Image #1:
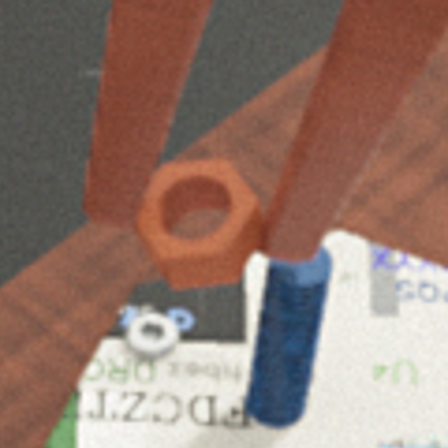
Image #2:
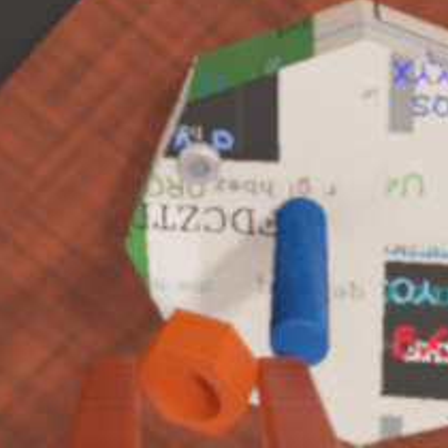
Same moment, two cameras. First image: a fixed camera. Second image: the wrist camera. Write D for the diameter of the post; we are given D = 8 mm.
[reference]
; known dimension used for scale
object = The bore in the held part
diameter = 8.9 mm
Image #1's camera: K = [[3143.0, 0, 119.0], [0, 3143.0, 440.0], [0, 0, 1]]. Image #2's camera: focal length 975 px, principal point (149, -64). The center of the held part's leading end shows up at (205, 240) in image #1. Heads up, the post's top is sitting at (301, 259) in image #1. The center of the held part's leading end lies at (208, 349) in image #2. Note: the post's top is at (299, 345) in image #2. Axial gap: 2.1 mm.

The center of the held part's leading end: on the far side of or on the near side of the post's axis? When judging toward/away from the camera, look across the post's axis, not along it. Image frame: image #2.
Far side

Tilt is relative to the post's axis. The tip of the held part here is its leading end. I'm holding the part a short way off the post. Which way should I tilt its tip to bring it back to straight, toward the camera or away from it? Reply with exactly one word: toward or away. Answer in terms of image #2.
away

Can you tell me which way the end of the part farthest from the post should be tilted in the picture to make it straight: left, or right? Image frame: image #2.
Right

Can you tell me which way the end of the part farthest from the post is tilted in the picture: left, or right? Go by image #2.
Left
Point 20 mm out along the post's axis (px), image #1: (322, 140)
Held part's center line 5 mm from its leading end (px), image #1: (197, 216)
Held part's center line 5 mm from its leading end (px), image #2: (193, 381)
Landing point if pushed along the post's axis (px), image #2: (209, 337)
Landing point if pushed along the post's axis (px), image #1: (203, 252)

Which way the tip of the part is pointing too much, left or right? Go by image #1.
It points too much to the right.

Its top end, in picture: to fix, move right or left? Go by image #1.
right
